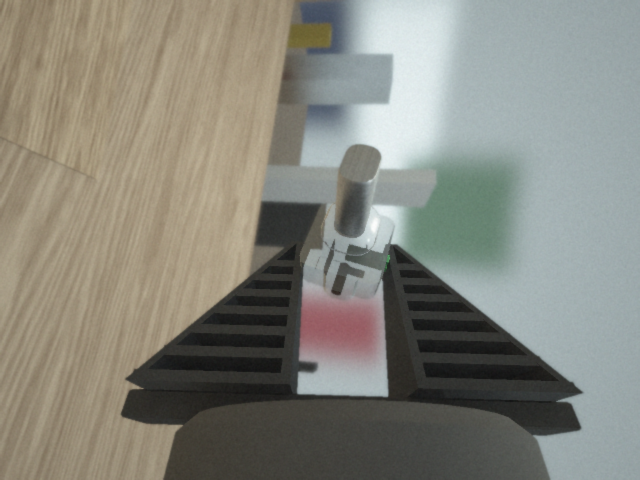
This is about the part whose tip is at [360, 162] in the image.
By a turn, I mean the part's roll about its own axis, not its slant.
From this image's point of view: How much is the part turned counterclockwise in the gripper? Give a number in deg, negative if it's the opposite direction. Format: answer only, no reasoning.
-17.0
